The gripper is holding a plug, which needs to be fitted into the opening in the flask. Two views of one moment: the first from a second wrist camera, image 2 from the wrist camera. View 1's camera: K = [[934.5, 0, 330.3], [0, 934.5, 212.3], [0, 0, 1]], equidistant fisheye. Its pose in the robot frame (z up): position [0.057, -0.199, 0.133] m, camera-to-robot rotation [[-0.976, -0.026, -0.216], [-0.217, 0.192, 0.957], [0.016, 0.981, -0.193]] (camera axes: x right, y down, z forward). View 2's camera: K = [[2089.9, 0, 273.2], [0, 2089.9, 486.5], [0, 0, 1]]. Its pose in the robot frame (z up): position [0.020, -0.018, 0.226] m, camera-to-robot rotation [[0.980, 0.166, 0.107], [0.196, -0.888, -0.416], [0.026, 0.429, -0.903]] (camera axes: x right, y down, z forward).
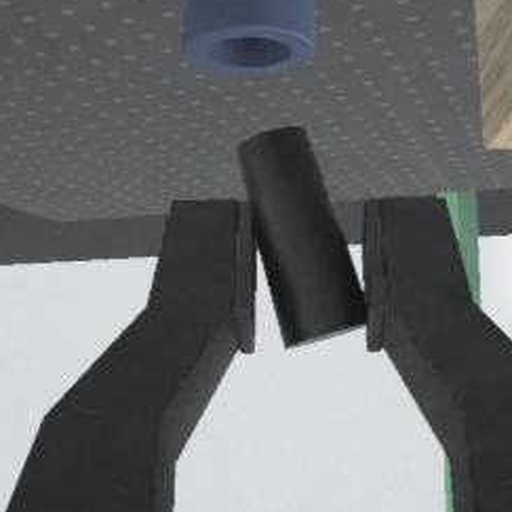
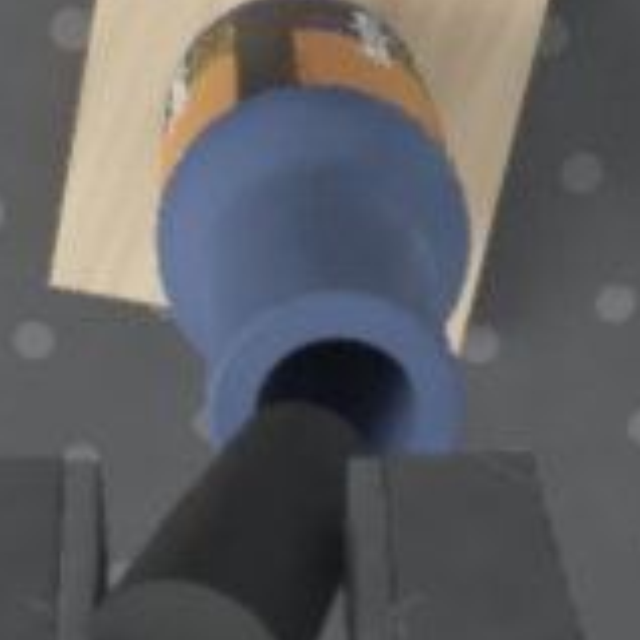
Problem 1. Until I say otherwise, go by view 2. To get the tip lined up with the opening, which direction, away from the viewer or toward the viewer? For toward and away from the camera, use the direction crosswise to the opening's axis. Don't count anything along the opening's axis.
Away
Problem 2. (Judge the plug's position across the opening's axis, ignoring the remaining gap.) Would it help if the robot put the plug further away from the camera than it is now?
Yes
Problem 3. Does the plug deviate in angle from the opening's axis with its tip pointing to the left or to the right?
Right
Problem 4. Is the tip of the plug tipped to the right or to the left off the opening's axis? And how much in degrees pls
Right, 16°
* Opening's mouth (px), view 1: [248, 53]
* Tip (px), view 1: [271, 140]
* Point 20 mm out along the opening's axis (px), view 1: [248, 191]
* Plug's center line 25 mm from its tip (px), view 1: [322, 314]
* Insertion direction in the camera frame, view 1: [-0.02, -0.98, 0.19]
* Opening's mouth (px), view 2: [336, 414]
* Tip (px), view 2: [300, 472]
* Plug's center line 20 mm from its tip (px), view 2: [221, 611]
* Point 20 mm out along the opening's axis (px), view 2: [353, 537]
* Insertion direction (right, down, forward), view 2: [-0.03, -0.43, 0.90]
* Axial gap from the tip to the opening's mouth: 12.5 mm
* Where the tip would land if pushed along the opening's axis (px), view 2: [293, 399]
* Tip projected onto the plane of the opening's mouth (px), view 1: [271, 55]
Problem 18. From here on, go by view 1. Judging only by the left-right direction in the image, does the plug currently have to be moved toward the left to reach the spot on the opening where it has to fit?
Yes
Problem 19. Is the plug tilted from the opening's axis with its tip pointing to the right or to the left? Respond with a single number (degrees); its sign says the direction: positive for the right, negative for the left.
-16
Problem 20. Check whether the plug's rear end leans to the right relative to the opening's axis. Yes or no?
Yes
